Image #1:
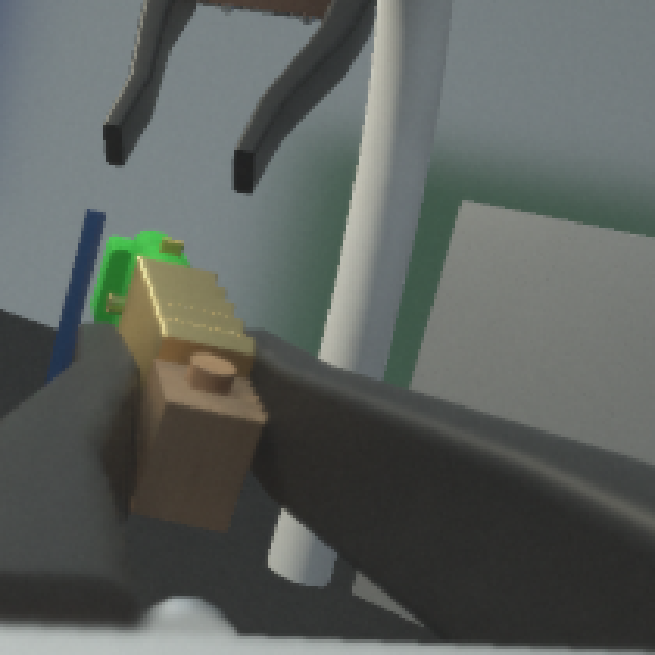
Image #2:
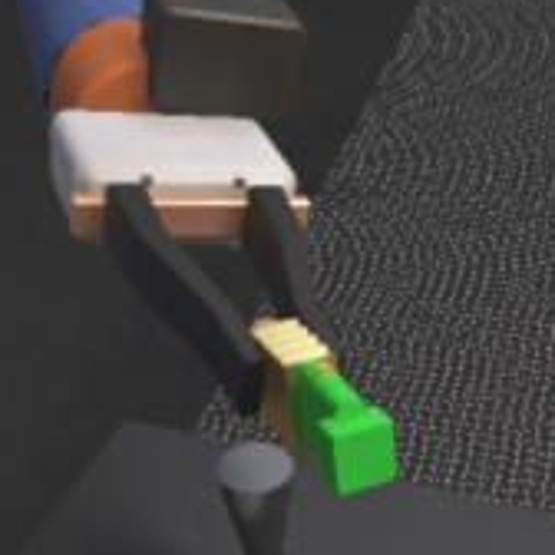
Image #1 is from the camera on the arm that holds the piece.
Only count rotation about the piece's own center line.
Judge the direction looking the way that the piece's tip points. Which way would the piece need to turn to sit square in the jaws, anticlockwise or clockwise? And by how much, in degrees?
11° anticlockwise
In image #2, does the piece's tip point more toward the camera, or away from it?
Toward
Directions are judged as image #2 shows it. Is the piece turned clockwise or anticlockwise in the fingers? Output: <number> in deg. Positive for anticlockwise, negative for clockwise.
11
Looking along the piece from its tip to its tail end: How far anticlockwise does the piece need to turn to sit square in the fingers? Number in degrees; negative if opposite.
-11
